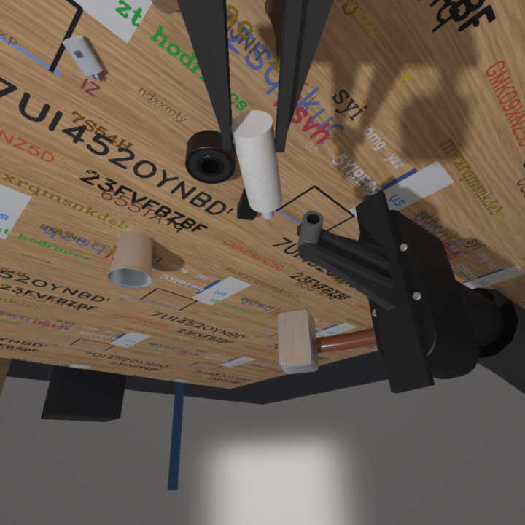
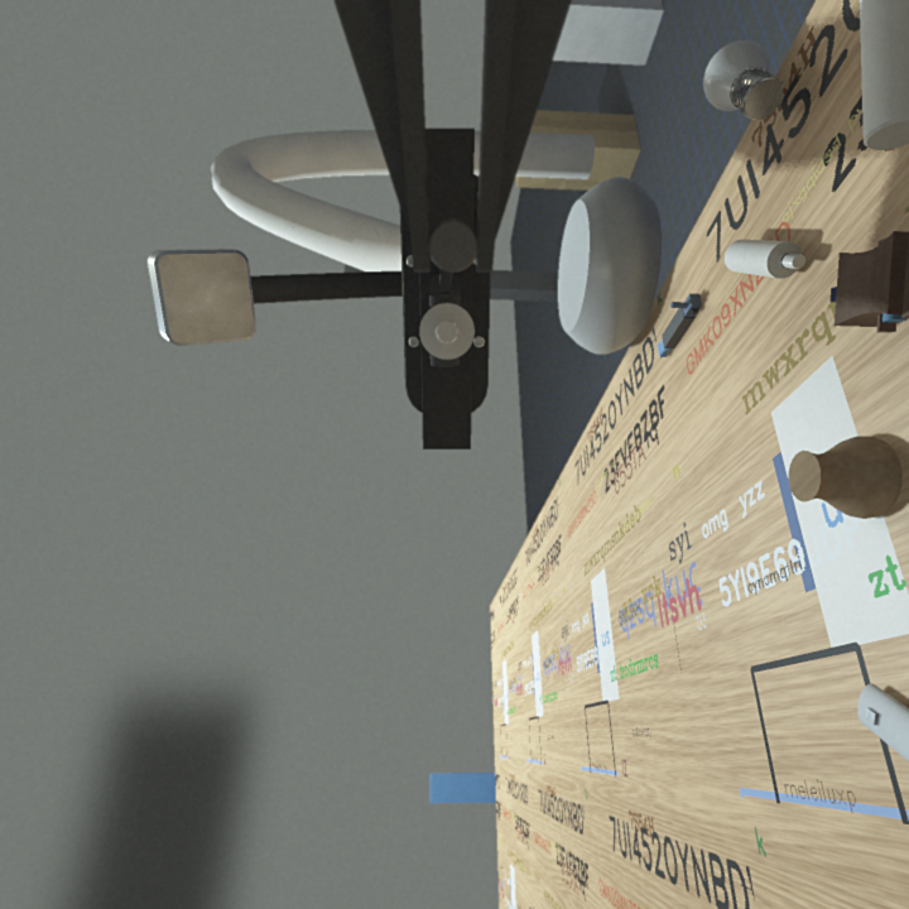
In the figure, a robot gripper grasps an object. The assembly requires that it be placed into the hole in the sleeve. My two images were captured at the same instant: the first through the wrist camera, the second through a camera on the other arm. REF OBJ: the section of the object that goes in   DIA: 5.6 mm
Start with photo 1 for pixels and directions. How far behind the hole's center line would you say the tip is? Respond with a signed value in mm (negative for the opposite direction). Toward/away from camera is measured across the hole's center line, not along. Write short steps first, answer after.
Tip at (268, 215), hole at (313, 218)
Gap along the axis ≈ 4.1 mm
Pushed straight in, it lands at (268, 220)
Its miss has a component of 8.1 px toward the viewer
Scale that way ≈ 1.61 px/mm
Offset = 8.1 / 1.61 = 5.0 mm
=> -5.0
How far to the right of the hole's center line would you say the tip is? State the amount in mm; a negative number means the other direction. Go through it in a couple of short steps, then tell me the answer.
Tip at (268, 215), hole at (313, 218)
Gap along the axis ≈ 4.1 mm
Pushed straight in, it lands at (268, 220)
Its miss has a component of 44.4 px to the left
Scale that way ≈ 2.09 px/mm
Offset = 44.4 / 2.09 = 21.2 mm
=> -21.2
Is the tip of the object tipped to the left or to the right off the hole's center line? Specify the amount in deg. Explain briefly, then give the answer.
Tip at (268, 215)
30 mm back along its center line: (259, 166)
If it were straight, that would be at (271, 165)
The difference has a component of 11.9 px to the left
At about 2.52 px/mm, that's 11.9 / 2.52 = 4.7 mm
Its rear end leans asin(4.7 / 30) = 9° that way, so its tip points to the right
=> right, 9°
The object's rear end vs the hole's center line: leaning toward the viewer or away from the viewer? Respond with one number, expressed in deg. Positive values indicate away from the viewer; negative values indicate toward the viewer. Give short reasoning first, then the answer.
Tip at (268, 215)
30 mm back along its center line: (259, 166)
If it were straight, that would be at (271, 165)
The difference has a component of 2.0 px toward the viewer
At about 1.76 px/mm, that's 2.0 / 1.76 = 1.1 mm
Its rear end leans asin(1.1 / 30) = 2° that way, so its tip points away from the viewer
=> -2
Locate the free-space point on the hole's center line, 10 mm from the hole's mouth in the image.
(316, 204)
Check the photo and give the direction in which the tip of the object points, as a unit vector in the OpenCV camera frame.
[0.14, 0.52, 0.84]
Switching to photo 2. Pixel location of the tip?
(447, 332)
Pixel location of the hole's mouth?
(453, 241)
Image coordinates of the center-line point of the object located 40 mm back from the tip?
(447, 330)
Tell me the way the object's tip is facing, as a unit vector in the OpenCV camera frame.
[0.01, 0.22, -0.98]
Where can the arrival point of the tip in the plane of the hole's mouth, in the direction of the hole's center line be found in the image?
(446, 334)
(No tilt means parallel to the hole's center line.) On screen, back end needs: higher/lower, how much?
Higher, 9°
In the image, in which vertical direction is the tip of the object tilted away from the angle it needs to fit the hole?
Up
